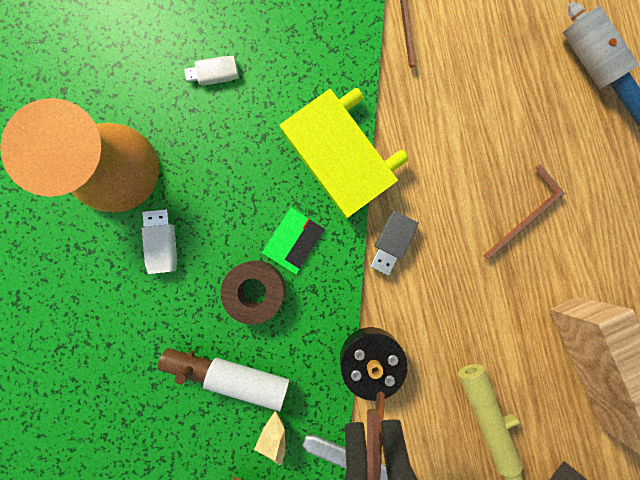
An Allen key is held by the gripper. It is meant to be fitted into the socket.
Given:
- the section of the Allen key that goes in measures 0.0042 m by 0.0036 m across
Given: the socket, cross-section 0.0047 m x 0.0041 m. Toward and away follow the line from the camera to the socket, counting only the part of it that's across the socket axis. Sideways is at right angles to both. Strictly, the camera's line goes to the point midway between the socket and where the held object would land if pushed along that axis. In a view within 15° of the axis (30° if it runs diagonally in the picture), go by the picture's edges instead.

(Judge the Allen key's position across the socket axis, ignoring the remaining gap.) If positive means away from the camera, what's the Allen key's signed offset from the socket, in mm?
+3 mm
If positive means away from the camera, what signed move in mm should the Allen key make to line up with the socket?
-3 mm
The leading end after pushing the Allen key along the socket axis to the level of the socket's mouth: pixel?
(374, 377)
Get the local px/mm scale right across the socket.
1.9
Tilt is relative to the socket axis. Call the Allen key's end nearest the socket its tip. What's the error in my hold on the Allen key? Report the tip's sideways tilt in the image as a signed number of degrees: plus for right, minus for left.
10°
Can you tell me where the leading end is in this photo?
(380, 395)
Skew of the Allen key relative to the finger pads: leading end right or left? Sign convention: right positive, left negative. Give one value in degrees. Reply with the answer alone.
8
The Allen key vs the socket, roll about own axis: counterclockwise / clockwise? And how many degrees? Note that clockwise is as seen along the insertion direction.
Hard to tell from this view: probably between 13° clockwise and 17° counterclockwise. A closer look or another angle would help.
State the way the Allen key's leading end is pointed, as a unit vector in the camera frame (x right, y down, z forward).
[0.17, 0.04, 0.98]
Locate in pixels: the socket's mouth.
(375, 371)
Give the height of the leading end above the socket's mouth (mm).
21
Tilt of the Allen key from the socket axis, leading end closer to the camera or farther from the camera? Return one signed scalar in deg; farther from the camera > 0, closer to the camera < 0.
5
